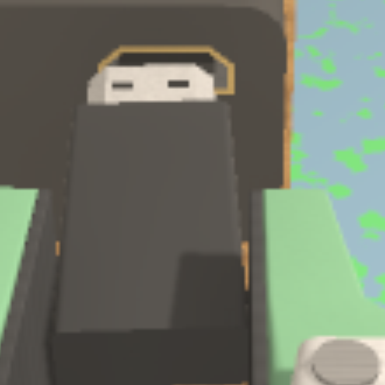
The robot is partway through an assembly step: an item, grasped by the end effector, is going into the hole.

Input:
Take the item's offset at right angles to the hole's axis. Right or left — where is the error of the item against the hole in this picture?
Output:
Left
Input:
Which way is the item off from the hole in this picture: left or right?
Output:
left
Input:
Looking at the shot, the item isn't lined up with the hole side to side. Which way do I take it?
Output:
Right
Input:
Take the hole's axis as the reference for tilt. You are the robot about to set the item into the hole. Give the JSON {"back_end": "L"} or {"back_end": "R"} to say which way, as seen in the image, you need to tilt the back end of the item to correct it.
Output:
{"back_end": "L"}
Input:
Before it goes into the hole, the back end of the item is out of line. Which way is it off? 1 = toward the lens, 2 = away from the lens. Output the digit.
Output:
2
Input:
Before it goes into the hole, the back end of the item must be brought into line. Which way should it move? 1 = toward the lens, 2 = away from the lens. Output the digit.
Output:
1
